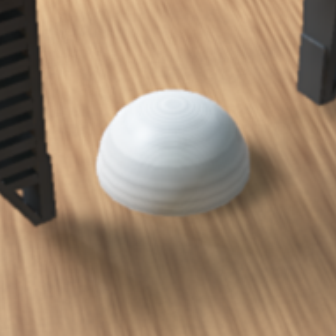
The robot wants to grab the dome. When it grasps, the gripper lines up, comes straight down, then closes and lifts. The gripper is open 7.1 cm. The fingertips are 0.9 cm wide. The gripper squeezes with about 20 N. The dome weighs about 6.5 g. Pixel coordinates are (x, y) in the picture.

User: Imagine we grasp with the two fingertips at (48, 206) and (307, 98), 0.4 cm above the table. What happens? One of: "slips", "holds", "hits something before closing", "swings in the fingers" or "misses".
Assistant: holds
